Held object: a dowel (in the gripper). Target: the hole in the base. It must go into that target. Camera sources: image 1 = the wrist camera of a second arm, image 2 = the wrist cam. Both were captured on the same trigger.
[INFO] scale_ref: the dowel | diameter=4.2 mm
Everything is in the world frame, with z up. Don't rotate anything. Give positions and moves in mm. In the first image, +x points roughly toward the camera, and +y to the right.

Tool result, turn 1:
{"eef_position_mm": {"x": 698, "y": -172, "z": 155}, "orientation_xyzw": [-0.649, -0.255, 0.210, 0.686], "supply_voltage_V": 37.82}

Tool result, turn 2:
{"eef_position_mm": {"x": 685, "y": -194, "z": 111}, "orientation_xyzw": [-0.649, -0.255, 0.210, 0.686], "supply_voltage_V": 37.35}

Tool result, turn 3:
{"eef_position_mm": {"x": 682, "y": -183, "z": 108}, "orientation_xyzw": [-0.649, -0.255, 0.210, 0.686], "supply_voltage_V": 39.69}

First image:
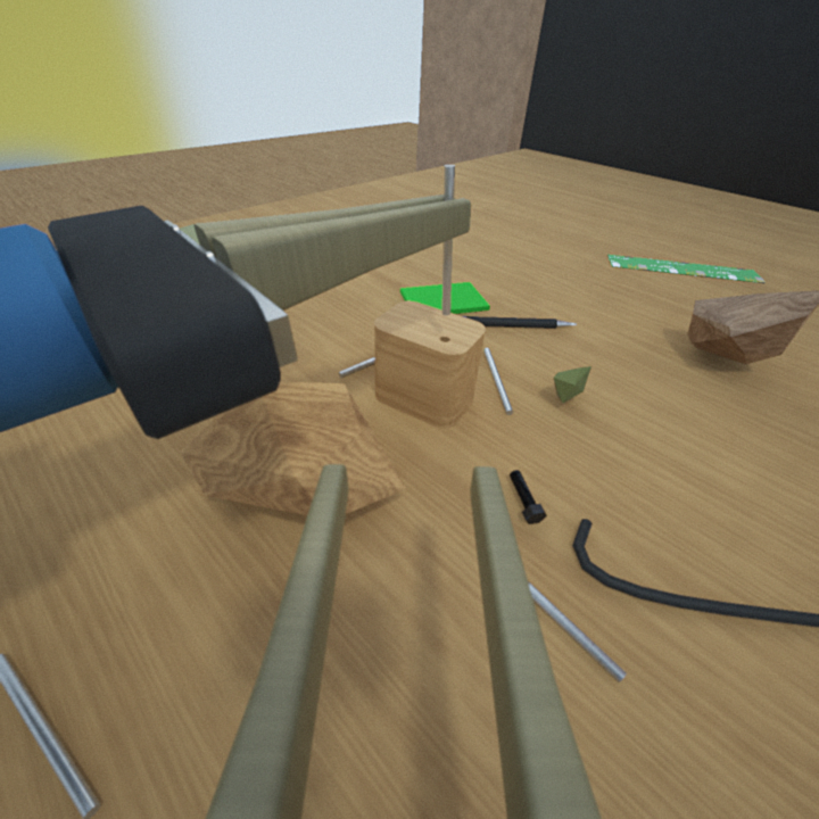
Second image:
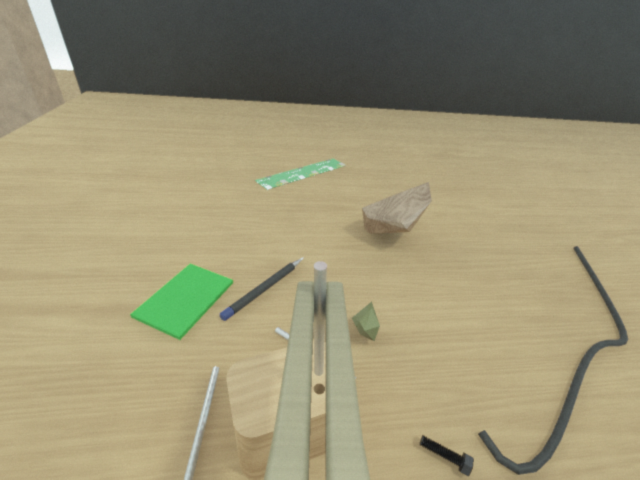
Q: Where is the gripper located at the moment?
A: {"x": 682, "y": -183, "z": 108}
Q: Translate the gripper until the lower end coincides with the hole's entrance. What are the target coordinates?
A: {"x": 683, "y": -183, "z": 94}
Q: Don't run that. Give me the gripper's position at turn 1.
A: {"x": 698, "y": -172, "z": 155}
